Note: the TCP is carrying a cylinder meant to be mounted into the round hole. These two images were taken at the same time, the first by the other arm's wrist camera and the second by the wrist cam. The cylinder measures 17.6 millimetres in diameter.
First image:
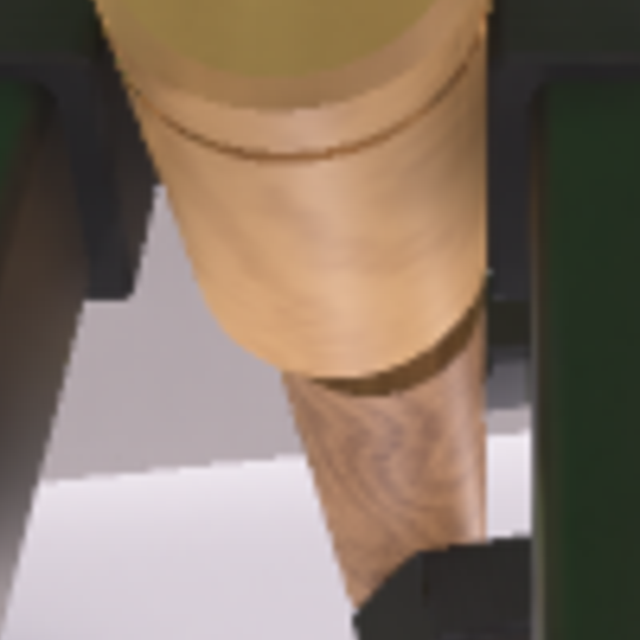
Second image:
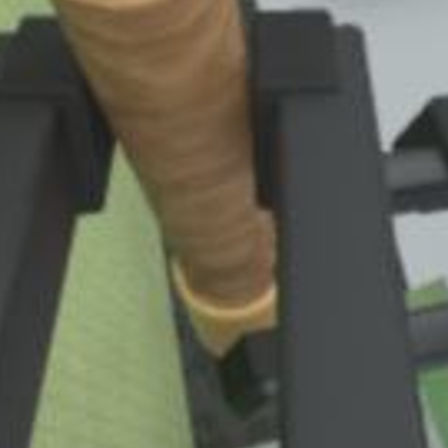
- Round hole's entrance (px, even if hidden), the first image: (341, 236)
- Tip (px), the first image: (373, 289)
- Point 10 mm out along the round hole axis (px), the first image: (351, 289)
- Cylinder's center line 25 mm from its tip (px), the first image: (388, 391)
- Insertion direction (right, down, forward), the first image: [0.00, -0.50, -0.87]
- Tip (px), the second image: (226, 251)
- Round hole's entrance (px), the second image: (230, 260)
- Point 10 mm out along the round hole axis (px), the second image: (227, 244)
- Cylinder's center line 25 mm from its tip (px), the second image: (211, 202)
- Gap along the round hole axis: 11.0 mm
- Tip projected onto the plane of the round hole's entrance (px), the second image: (230, 269)
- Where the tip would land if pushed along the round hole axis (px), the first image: (363, 230)
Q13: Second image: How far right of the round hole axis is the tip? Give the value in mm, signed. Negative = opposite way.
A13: -0.4
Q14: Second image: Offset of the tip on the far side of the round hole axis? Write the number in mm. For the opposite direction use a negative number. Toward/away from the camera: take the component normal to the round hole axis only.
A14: -1.6
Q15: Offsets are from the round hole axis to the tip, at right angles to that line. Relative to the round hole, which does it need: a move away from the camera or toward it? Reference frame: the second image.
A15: away
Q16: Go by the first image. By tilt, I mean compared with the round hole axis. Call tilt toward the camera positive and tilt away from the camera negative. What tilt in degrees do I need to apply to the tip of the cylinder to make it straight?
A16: -2°
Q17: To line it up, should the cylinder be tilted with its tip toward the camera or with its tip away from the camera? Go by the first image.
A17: Tilt it 2° with its tip away from the camera.
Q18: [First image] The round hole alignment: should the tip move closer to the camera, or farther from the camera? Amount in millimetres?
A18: 0.2 mm closer
